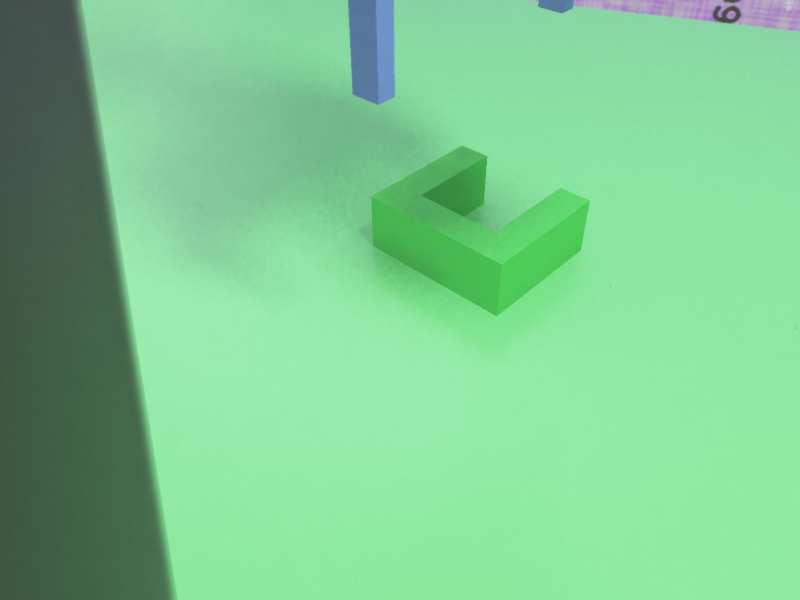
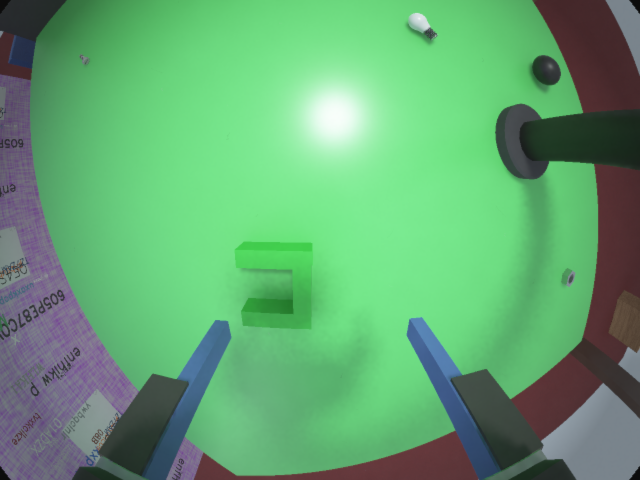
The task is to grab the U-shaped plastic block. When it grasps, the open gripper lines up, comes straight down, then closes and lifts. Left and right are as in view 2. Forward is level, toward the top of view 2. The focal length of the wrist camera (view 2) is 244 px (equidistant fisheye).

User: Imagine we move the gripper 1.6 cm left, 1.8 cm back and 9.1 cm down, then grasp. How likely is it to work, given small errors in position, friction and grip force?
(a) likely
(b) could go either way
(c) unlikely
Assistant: b
